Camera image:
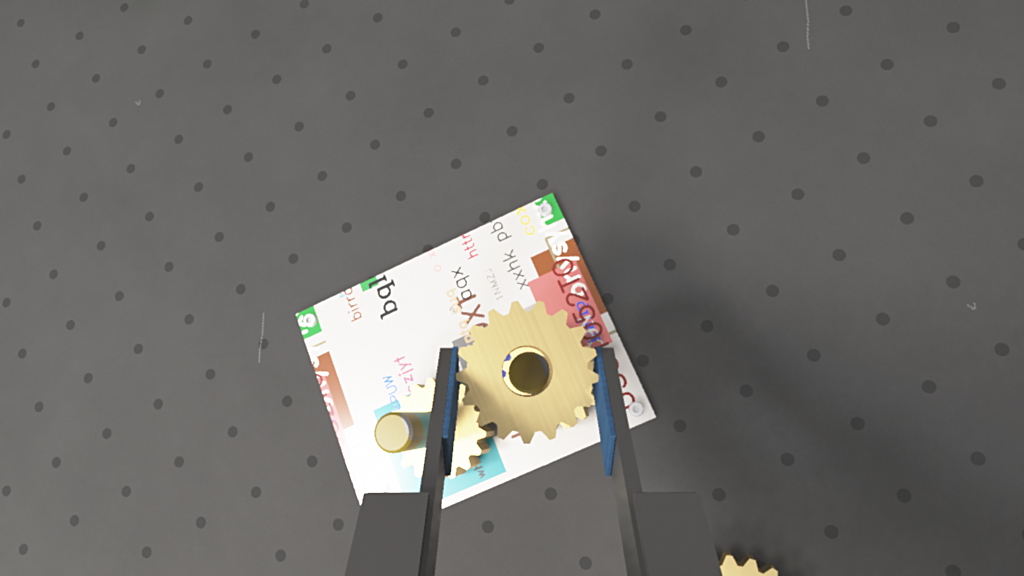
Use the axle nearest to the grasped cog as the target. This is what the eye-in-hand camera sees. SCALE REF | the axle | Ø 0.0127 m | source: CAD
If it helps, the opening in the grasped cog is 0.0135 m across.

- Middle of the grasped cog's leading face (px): (526,370)
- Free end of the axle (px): (528,372)
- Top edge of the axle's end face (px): (528,354)
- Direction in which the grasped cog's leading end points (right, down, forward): [0.00, 0.12, 0.99]
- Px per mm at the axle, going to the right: 3.3
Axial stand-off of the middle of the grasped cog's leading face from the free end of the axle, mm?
Unclear from nearly end-on: roughly 3 to 24 mm. A look from the side would settle it.
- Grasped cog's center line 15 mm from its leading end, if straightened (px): (516,367)
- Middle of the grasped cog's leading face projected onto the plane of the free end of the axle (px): (531,372)
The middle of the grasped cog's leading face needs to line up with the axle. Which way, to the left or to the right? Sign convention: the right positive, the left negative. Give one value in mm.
-0.9
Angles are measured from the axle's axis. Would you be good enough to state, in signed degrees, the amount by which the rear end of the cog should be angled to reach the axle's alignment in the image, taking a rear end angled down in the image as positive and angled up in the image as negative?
-3°
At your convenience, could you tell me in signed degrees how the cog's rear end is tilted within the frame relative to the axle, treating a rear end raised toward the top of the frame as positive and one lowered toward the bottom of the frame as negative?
-3°
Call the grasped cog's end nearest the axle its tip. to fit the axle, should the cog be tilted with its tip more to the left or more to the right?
right
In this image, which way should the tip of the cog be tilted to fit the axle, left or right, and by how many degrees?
Right, 11 degrees
